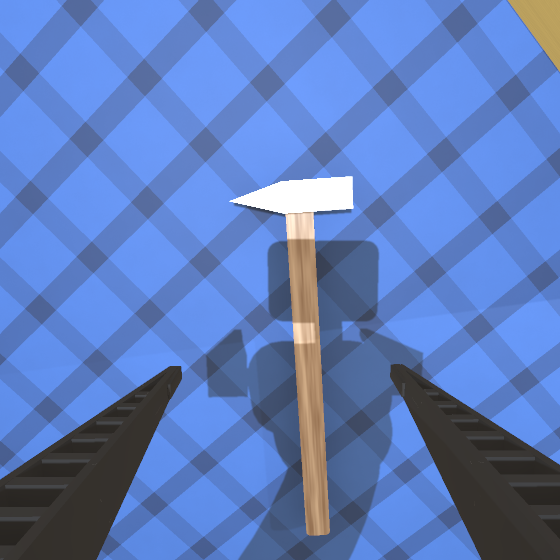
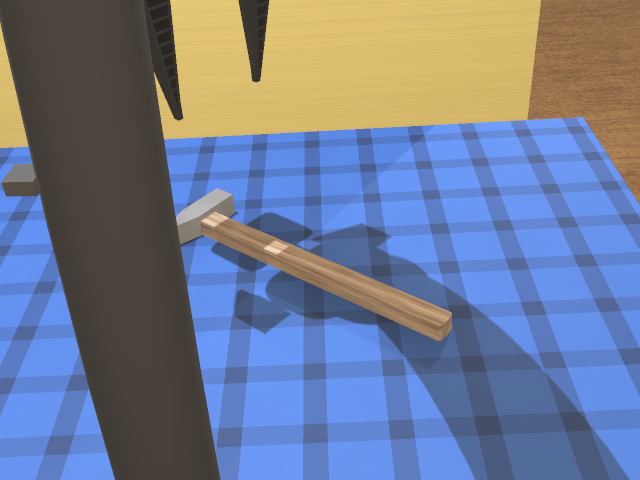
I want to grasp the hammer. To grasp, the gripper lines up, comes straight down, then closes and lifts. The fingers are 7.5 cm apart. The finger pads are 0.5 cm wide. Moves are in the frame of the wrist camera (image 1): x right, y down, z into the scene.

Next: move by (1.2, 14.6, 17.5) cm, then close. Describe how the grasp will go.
It swings in the fingers, since they grip too far from its center of mass.
